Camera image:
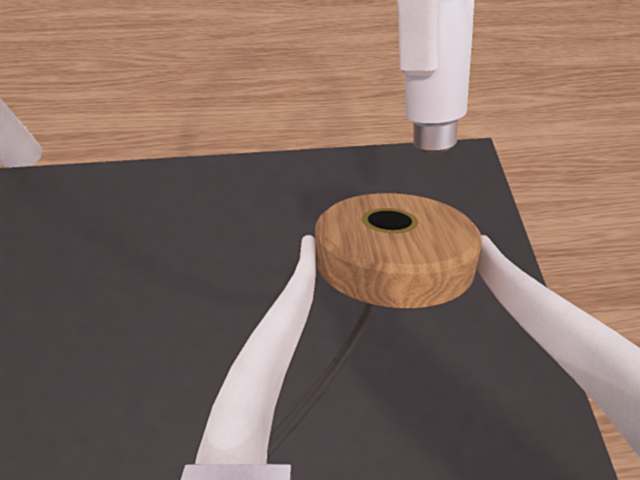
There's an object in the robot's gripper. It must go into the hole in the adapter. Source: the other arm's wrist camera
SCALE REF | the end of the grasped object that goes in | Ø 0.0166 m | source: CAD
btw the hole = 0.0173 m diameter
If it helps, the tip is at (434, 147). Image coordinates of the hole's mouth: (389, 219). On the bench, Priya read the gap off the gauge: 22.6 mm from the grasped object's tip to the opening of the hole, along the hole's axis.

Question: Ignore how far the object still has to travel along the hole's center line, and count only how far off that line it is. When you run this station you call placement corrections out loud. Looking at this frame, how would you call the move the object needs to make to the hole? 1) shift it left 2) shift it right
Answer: 1

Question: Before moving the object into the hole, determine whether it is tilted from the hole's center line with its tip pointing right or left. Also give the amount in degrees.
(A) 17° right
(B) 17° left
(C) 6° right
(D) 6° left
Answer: C

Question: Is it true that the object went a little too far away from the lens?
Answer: Yes

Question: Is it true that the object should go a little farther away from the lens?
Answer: No

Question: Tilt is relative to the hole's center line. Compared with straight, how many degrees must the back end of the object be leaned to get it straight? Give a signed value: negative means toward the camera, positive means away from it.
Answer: +6°

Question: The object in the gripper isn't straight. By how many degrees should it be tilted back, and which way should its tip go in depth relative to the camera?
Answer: 6°, tip toward the camera
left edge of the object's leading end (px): (419, 148)
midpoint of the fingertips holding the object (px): (436, 64)
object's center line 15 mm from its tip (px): (435, 110)
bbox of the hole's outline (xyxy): [367, 210, 412, 230]
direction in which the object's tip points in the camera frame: [0.13, 0.81, 0.57]
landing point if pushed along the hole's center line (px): (427, 199)
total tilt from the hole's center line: 9°
